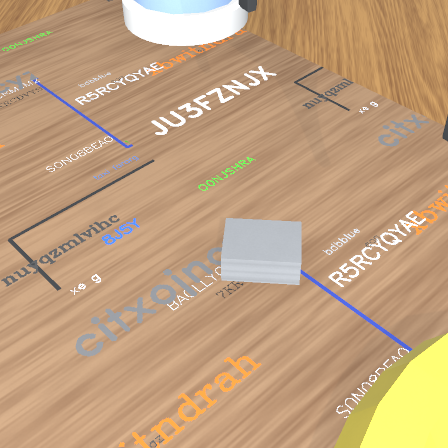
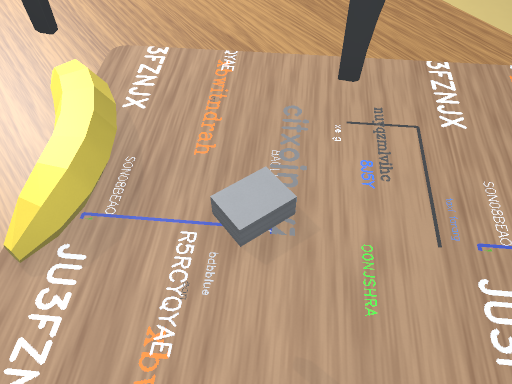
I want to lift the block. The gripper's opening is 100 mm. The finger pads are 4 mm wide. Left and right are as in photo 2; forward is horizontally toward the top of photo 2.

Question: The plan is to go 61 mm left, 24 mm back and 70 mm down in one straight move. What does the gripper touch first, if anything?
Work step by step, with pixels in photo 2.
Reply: Path of the gripper's tip: (189, 52) to (56, 233)
Height above the table: 103 mm to 33 mm
Nothing is in the way.
Answer: Nothing
